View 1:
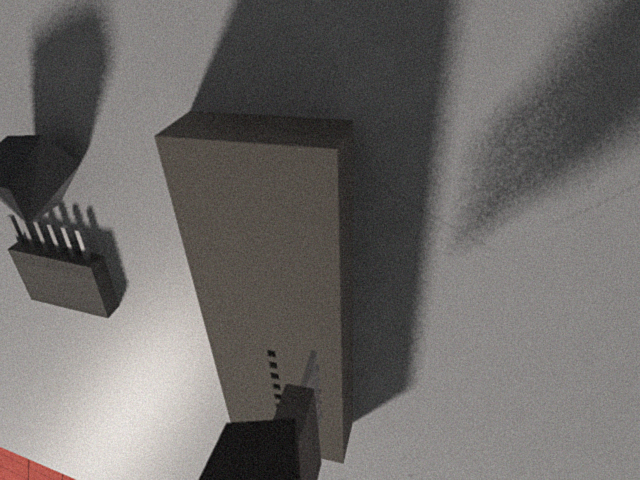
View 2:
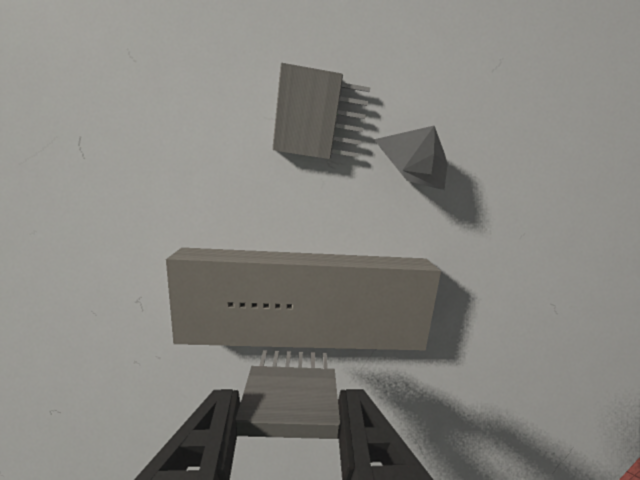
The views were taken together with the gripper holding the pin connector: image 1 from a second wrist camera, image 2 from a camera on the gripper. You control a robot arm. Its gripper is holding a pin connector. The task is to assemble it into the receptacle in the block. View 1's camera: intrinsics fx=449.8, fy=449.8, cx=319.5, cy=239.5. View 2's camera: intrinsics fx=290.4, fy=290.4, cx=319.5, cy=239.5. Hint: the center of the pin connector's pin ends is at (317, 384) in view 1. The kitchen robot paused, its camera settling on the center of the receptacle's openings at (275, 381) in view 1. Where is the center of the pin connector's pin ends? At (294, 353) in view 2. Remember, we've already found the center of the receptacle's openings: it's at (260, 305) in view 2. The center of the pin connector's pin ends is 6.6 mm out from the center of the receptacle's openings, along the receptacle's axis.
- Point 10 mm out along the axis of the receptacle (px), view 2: (255, 324)

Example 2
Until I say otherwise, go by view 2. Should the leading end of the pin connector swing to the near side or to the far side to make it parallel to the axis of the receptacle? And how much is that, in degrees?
Far side, 1°
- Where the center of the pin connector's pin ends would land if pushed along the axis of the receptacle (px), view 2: (295, 339)
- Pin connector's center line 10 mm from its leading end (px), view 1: (302, 436)
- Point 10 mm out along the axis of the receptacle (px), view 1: (258, 423)

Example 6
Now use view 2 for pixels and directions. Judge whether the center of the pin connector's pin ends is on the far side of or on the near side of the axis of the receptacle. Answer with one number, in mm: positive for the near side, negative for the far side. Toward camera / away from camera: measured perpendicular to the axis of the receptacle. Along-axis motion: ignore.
-10.1

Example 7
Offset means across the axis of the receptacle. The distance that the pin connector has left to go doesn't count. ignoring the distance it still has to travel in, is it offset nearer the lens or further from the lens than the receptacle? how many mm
further from the lens, 10.1 mm

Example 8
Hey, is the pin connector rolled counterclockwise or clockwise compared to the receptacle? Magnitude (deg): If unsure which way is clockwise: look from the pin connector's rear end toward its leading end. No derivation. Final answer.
0°
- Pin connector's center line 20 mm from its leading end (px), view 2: (289, 411)
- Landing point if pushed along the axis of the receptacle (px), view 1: (326, 356)
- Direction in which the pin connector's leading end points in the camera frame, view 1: [0.24, -0.59, 0.77]

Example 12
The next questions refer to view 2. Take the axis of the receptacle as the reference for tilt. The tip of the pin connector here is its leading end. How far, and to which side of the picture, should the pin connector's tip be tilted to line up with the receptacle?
2° to the left

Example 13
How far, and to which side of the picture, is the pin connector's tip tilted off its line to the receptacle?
2° to the right
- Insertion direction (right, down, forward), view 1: [0.26, -0.57, 0.78]
